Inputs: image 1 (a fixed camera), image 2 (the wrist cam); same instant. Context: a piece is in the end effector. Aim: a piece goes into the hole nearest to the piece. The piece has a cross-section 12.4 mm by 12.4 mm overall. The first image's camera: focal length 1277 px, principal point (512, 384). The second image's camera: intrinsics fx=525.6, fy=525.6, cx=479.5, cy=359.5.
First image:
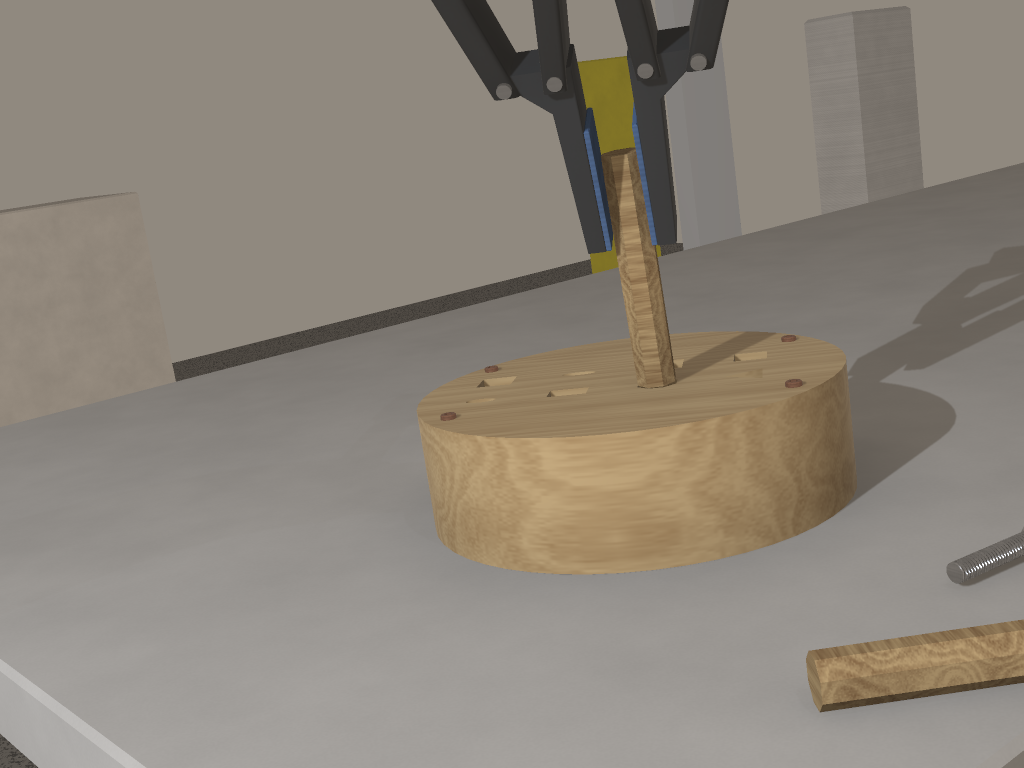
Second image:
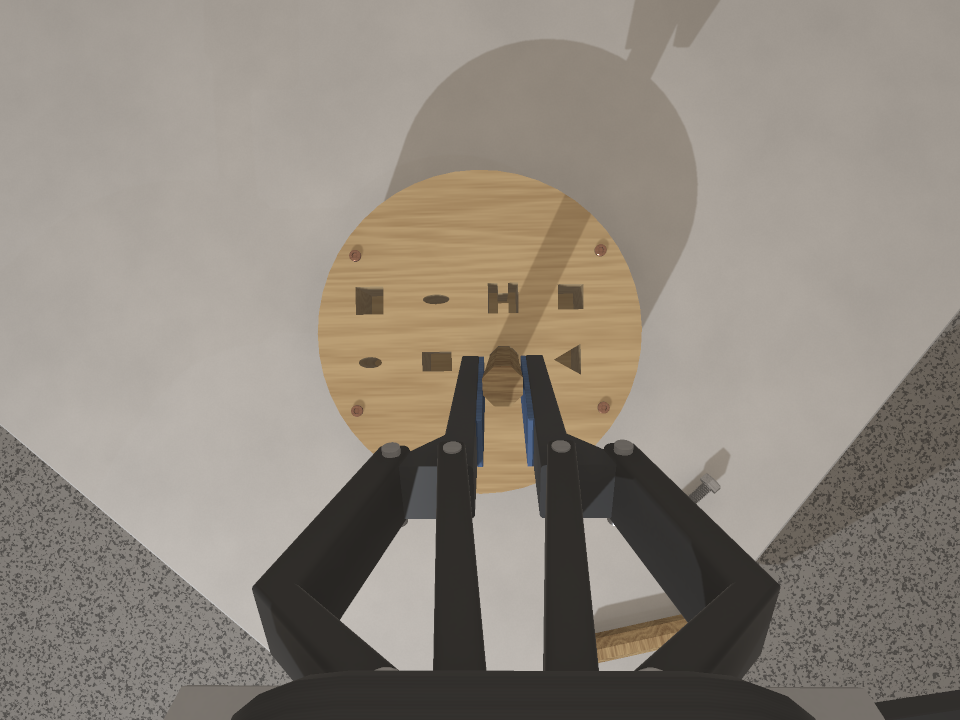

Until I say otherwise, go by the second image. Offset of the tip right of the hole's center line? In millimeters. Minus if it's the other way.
-0.1
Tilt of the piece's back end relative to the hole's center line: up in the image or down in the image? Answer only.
down
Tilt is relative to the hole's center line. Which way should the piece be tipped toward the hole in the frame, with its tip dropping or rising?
dropping
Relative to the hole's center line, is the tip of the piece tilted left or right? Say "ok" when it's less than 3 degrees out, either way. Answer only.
ok
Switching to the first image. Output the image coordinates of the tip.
(656, 380)
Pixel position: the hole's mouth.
(657, 383)
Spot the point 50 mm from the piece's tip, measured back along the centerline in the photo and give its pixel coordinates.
(633, 235)
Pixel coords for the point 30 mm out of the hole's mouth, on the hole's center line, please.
(646, 294)
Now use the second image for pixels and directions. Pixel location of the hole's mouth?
(504, 360)
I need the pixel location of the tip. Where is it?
(504, 360)
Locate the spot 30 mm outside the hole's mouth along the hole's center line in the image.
(505, 359)
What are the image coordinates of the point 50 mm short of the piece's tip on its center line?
(503, 374)
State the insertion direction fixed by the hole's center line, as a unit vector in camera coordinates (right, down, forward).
[0.03, 0.01, 1.00]
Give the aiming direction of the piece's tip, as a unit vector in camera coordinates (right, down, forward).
[0.05, -0.10, 0.99]
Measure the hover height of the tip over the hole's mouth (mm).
0.9 mm
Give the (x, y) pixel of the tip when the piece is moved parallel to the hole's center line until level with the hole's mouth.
(503, 360)
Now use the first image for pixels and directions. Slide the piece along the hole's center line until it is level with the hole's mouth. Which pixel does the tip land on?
(657, 383)
